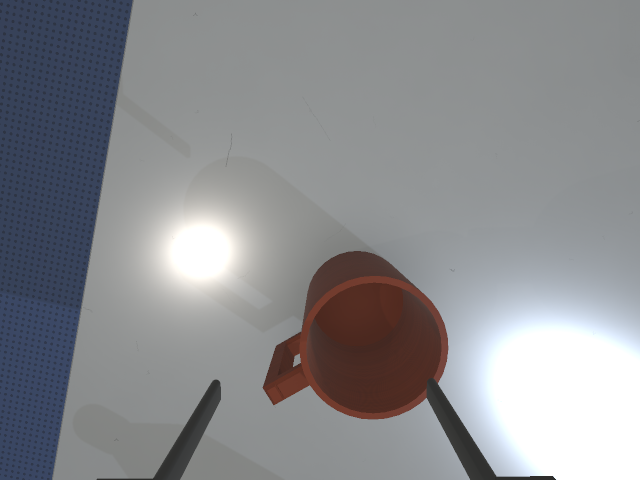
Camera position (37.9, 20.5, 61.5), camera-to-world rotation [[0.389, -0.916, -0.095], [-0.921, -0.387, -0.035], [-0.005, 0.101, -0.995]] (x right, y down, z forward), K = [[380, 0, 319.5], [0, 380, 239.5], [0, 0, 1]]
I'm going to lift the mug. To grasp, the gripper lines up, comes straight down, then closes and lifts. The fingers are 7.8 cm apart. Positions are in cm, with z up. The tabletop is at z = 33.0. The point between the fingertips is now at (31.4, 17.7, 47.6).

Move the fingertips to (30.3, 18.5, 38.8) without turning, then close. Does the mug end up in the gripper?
Yes.

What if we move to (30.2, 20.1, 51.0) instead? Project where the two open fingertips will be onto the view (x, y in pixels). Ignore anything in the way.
(99, 451) and (365, 449)

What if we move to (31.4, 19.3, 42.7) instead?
(217, 330) and (370, 329)

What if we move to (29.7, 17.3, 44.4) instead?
(233, 391) and (399, 390)

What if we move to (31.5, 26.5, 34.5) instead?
(155, 252) and (264, 251)
